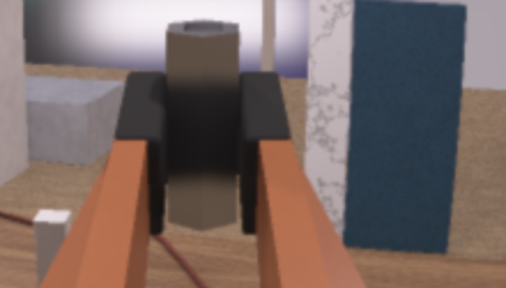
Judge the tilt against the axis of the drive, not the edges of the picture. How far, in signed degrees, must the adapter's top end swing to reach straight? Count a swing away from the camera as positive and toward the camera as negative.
+4.6°

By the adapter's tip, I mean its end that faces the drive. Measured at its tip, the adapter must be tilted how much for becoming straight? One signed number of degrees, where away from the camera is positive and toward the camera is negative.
-4.6°

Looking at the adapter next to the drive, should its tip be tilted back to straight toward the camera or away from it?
Its tip should be tilted back toward the camera.

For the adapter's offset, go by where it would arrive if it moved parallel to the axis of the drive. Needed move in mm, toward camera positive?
-3.2 mm

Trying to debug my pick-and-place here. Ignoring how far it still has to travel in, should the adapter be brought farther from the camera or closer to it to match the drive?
Farther

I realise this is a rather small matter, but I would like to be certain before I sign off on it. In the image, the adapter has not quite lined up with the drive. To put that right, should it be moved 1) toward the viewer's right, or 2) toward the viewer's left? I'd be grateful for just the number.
2
